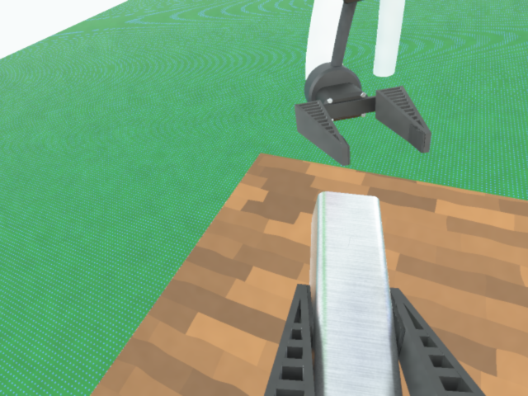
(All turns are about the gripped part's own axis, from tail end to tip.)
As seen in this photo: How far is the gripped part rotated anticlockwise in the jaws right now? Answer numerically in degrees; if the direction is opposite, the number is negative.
-4
